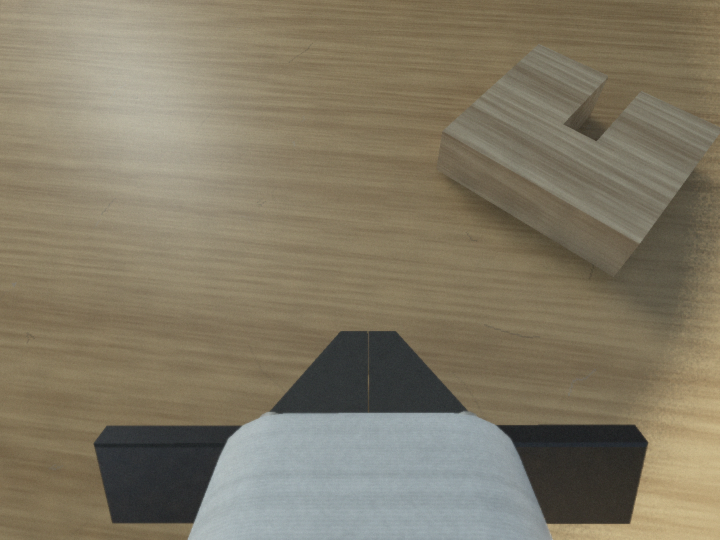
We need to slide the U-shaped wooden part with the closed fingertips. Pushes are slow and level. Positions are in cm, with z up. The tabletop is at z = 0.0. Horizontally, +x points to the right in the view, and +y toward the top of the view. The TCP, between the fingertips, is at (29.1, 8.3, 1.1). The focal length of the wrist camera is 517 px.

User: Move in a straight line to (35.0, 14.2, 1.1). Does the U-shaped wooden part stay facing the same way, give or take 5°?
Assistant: Yes.
